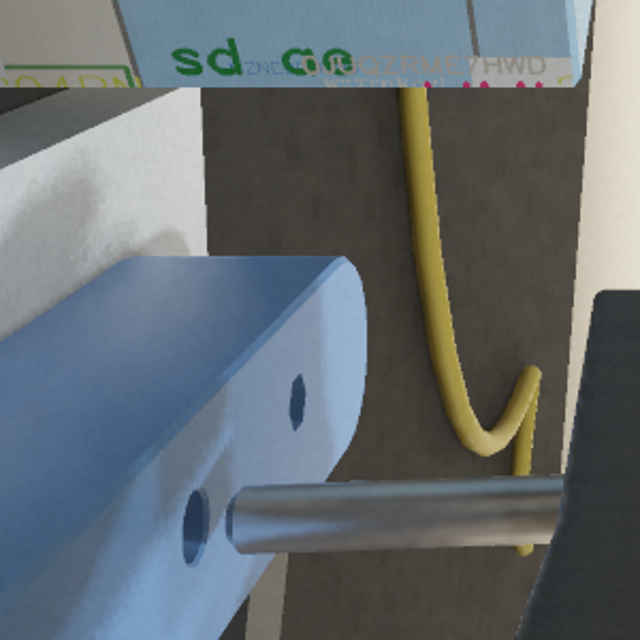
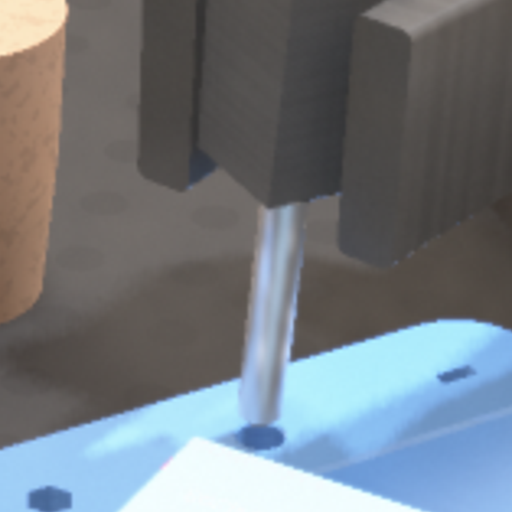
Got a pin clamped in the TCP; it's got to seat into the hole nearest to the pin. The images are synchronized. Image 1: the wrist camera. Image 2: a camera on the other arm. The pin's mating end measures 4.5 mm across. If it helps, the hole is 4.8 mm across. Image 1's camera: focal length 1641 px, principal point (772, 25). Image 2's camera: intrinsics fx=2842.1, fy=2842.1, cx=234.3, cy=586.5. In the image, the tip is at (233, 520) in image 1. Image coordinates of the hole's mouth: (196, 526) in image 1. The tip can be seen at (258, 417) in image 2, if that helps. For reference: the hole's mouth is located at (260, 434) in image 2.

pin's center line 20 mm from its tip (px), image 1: (525, 509)
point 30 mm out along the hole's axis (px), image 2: (277, 166)
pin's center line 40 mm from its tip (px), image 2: (302, 55)
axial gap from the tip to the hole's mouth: 0.0023 m
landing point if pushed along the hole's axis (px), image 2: (257, 437)
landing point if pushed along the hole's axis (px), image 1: (198, 520)

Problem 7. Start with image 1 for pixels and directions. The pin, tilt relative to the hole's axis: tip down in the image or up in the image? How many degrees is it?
down, 2°

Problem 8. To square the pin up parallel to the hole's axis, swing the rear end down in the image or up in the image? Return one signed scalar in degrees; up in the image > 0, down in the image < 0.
-2

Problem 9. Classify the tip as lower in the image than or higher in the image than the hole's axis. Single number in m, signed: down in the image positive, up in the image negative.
-0.0004

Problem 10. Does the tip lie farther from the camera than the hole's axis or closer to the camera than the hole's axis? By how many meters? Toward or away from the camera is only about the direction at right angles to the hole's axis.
farther, 0.0004 m
